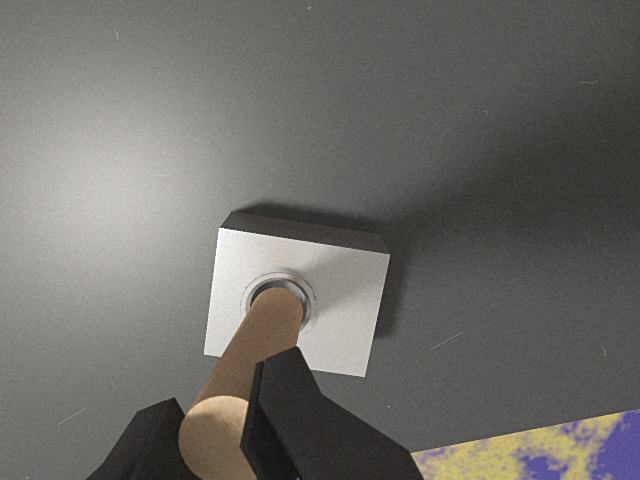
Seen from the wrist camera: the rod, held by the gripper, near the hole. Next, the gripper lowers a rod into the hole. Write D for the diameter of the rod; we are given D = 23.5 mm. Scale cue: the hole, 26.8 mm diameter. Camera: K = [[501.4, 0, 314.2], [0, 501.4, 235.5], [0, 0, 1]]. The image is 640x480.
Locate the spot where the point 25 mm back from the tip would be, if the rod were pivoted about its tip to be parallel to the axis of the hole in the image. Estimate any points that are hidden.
(274, 336)

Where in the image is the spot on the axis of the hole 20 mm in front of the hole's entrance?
(275, 326)

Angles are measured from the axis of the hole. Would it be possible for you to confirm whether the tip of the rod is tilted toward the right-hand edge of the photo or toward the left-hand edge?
It is tilted toward the right-hand edge.

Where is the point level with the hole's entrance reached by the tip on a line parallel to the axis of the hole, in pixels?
(277, 310)

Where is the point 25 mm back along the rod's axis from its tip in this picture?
(270, 329)

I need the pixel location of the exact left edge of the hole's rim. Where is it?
(249, 305)

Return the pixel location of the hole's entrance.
(278, 308)

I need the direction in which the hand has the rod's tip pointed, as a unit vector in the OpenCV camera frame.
[0.04, -0.14, 0.99]

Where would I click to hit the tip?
(277, 312)

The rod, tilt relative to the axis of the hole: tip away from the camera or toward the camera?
away

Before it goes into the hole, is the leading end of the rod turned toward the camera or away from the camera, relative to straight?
away
